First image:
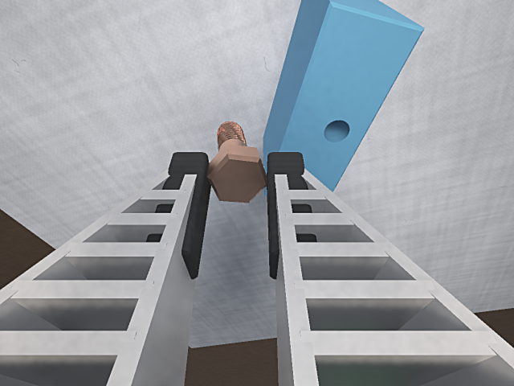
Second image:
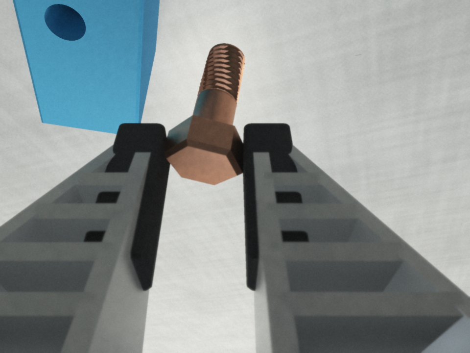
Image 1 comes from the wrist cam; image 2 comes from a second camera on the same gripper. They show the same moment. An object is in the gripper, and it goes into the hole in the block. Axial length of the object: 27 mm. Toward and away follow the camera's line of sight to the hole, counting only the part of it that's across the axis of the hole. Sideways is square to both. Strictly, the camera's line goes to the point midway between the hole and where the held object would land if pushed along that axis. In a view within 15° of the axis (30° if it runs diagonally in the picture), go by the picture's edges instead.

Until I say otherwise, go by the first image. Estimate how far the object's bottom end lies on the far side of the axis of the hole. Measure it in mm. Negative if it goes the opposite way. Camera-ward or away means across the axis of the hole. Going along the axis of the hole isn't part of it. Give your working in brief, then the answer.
The first image: tip at [230, 133], hole at [336, 131]
The second image: tip at [226, 57], hole at [65, 23]
Let g be the gap along the axis, d the offset away from the first image's camera, and s the offset to the right in the first image
s ≈ -33.0 mm
In the first image it looks -12.1 mm out along the axis: 0.56 g + 0.79 d + 0.25 s = -12.1
In the second image it looks -10.9 mm out along the axis: 0.6 g - 0.52 d + 0.61 s = -10.9
Solving: g = 6.9 mm, d = -9.8 mm
Final answer: -9.8
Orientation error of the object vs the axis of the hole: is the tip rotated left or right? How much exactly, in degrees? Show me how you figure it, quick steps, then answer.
Tip at [230, 133]
20 mm back along its center line: [236, 166]
If it were straight, that would be at [224, 175]
The difference has a component of 14.0 px right
At about 3.97 px/mm, that's 14.0 / 3.97 = 3.5 mm
Its back end leans asin(3.5 / 20) = 10° that way, so its tip points left
Final answer: Left, 10 degrees
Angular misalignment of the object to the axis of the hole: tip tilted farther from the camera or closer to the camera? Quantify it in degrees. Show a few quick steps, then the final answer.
Tip at [230, 133]
20 mm back along its center line: [236, 166]
If it were straight, that would be at [224, 175]
The difference has a component of 6.6 px closer to the camera
At about 3.28 px/mm, that's 6.6 / 3.28 = 2.0 mm
Its back end leans asin(2.0 / 20) = 6° that way, so its tip points farther from the camera
Final answer: Farther, 6 degrees
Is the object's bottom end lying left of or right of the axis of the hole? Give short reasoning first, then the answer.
Tip at [230, 133], hole at [336, 131]
Gap along the axis ≈ 7.0 mm
Pushed straight in, it lands at [231, 121]
Its miss has a component of 102.9 px left
Scale that way ≈ 3.12 px/mm
Offset = 102.9 / 3.12 = 33.0 mm
Final answer: Left
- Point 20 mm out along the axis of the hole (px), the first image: [351, 169]
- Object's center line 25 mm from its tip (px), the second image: [204, 157]
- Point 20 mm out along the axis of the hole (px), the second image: [35, 83]
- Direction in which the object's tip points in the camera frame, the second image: [0.15, -0.86, 0.49]
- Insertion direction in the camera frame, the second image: [0.00, -0.79, 0.61]
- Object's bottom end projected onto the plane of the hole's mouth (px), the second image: [227, 38]
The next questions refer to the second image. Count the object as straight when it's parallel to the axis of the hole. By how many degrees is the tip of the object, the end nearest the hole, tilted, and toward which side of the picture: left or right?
5° to the right
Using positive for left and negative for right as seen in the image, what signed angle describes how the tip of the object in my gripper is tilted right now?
-5°
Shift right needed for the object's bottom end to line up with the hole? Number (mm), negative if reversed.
-33.2
